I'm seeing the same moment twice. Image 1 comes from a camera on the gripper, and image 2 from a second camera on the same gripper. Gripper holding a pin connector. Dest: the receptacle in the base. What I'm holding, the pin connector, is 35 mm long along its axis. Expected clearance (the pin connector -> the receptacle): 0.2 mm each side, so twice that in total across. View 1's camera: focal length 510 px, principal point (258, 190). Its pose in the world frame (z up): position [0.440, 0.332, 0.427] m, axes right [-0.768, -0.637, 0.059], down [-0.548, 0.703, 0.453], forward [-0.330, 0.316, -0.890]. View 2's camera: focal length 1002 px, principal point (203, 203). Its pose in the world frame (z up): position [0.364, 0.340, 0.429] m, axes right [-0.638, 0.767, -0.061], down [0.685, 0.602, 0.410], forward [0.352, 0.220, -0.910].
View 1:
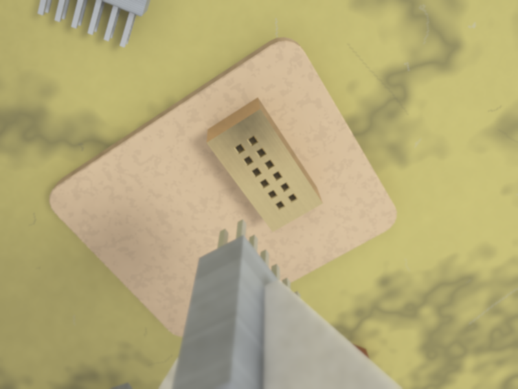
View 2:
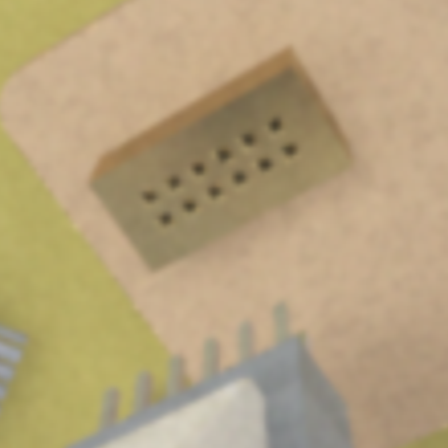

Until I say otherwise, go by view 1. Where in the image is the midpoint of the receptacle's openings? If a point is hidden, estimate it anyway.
(266, 174)
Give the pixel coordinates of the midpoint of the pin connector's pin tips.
(261, 264)
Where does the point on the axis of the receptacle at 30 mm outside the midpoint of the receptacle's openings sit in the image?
(279, 245)
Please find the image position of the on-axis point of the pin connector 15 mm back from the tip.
(259, 327)
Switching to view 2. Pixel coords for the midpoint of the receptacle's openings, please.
(218, 175)
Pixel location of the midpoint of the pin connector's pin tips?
(205, 364)
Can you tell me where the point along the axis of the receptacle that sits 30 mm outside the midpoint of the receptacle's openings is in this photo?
(203, 302)
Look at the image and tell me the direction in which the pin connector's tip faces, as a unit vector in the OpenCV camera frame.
[0.02, -0.49, 0.87]
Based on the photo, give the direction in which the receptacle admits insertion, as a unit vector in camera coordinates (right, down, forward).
[0.06, -0.41, 0.91]
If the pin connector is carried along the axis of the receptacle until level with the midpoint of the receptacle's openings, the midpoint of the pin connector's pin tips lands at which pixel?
(223, 202)
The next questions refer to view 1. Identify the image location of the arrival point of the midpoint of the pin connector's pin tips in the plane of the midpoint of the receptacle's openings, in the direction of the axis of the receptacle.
(251, 176)
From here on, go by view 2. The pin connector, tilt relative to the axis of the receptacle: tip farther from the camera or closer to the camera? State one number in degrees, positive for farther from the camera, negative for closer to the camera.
-5
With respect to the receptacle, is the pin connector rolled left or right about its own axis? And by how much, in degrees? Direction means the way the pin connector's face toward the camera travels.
0°
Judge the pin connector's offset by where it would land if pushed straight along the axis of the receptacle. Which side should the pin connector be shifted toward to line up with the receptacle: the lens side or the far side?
the lens side
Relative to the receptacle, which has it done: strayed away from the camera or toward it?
away
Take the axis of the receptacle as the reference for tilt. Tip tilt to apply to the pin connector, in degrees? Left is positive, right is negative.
-3°
